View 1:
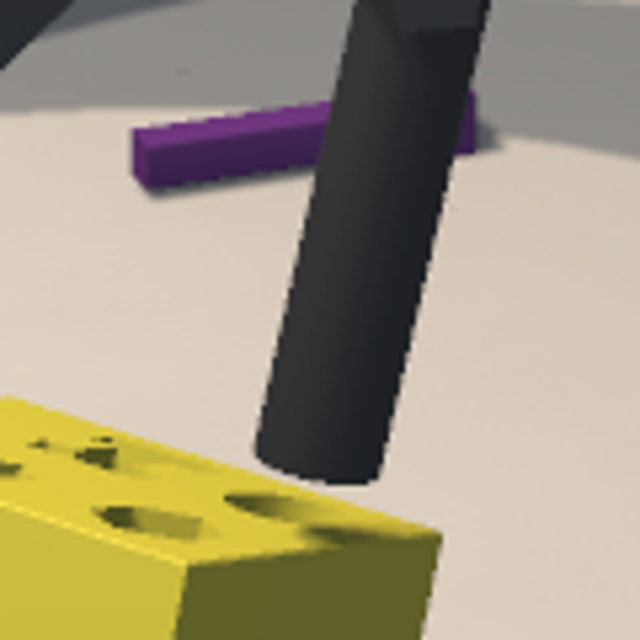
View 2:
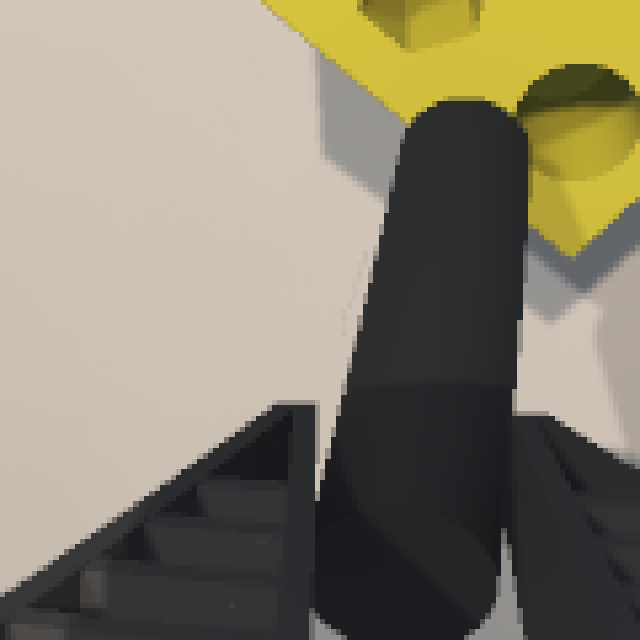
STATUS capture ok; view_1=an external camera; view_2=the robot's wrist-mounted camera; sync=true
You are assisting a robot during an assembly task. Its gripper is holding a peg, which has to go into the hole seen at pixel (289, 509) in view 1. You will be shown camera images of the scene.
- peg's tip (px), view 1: (316, 462)
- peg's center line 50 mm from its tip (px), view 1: (396, 117)
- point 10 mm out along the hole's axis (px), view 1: (302, 441)
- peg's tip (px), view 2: (465, 156)
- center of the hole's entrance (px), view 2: (578, 123)
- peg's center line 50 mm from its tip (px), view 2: (434, 365)
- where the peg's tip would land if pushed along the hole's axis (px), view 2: (461, 123)
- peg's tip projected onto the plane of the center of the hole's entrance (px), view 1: (301, 535)
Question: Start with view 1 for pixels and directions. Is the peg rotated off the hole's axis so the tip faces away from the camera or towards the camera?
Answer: away
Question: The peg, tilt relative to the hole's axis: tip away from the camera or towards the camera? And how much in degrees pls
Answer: away, 7°
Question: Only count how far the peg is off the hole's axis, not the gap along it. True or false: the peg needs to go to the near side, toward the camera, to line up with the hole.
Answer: False
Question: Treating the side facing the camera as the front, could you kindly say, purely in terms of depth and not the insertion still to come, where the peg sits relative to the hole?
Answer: In front of it
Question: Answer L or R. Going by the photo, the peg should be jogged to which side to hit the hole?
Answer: L
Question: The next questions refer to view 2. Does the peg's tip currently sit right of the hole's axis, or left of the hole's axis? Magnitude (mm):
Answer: left, 16.0 mm
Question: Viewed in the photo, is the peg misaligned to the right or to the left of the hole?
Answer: Left
